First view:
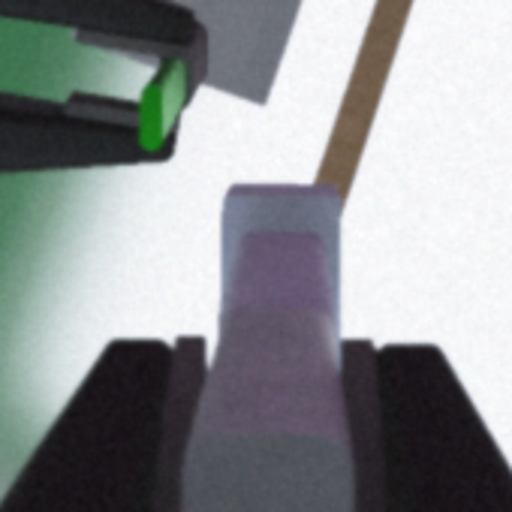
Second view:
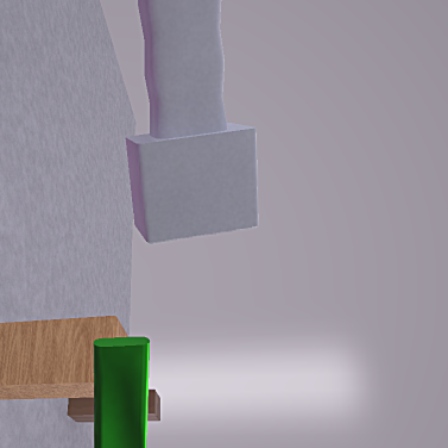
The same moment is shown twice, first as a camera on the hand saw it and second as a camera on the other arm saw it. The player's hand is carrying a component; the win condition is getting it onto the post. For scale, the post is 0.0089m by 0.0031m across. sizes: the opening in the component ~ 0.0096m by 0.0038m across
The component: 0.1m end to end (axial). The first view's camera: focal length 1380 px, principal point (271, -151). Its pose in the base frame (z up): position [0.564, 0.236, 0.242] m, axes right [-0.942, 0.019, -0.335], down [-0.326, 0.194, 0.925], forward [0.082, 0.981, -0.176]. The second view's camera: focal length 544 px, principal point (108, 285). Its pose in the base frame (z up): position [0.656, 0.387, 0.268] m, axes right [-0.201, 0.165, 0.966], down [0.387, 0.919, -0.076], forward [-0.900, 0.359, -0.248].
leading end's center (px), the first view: (281, 263)
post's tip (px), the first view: (151, 117)
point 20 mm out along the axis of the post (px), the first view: (134, 145)
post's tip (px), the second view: (121, 341)
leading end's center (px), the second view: (193, 226)
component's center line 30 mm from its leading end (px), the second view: (181, 47)
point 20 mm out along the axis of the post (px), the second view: (123, 214)
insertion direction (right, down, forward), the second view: [0.00, 0.94, 0.34]
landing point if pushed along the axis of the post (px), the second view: (189, 296)
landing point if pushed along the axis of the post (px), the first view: (282, 235)
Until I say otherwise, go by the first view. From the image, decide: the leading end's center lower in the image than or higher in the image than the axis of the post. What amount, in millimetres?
lower, 16 mm
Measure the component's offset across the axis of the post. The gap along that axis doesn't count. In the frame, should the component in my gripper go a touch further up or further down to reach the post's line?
up
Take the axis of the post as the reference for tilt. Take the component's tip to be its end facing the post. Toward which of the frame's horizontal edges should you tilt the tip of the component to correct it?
Toward the top edge
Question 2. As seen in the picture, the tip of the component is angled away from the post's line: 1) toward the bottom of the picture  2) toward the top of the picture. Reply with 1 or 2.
1
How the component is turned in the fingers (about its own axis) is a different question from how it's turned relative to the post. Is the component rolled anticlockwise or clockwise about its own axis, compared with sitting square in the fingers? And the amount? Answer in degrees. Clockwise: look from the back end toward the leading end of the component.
0.0 deg
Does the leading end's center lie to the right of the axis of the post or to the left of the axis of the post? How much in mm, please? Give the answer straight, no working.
right, 18 mm
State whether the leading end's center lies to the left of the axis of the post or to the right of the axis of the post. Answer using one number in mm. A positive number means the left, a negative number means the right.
-18
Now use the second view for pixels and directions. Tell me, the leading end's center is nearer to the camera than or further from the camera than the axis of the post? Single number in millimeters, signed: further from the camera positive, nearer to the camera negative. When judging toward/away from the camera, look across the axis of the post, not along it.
21
